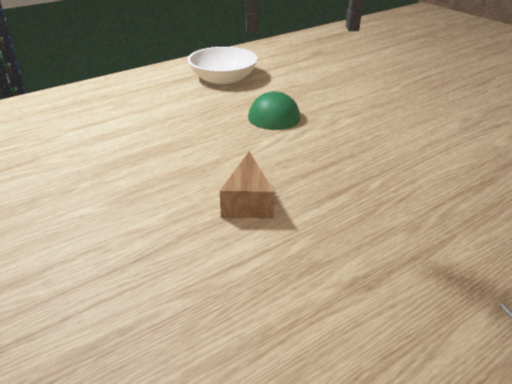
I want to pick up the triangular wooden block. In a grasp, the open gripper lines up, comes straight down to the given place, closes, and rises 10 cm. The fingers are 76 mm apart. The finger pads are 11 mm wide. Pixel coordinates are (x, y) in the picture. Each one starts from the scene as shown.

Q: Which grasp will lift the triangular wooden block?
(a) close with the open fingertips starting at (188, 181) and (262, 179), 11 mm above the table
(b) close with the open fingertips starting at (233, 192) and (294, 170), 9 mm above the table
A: (a)

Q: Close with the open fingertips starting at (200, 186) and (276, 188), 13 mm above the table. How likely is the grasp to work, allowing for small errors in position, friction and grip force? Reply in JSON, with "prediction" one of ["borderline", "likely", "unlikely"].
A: {"prediction": "likely"}

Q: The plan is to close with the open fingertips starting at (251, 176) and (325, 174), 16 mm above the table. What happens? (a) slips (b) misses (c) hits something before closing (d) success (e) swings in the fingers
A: c

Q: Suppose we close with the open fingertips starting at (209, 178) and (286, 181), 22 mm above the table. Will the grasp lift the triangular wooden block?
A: Yes.

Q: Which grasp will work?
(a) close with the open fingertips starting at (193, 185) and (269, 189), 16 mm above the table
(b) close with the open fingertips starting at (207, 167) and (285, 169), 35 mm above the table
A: (a)

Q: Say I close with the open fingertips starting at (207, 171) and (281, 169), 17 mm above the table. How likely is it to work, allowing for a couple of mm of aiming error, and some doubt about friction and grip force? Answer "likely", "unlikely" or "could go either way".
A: likely

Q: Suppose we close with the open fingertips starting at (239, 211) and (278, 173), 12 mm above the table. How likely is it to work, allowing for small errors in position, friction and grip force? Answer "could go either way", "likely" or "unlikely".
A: could go either way
